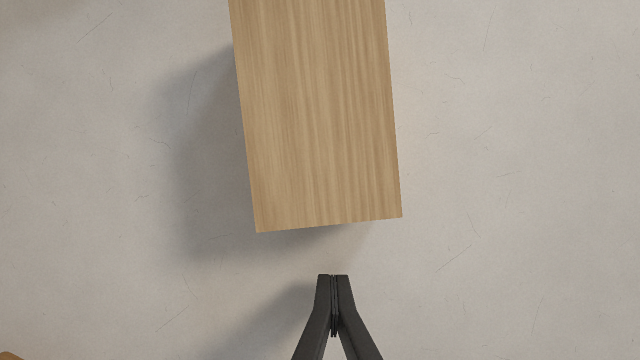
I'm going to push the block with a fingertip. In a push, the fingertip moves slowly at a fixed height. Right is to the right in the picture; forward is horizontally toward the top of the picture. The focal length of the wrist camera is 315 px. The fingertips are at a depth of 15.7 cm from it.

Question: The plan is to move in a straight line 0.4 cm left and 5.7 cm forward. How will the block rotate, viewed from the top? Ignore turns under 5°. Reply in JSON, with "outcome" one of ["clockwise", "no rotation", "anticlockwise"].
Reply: {"outcome": "no rotation"}

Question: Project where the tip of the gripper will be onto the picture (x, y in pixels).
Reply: (323, 171)

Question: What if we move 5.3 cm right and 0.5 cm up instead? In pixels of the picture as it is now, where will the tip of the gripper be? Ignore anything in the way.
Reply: (442, 289)

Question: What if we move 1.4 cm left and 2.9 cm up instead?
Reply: (302, 315)

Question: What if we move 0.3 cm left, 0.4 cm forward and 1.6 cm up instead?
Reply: (327, 291)

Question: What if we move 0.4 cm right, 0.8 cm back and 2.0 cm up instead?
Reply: (343, 322)

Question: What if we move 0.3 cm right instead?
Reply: (338, 285)
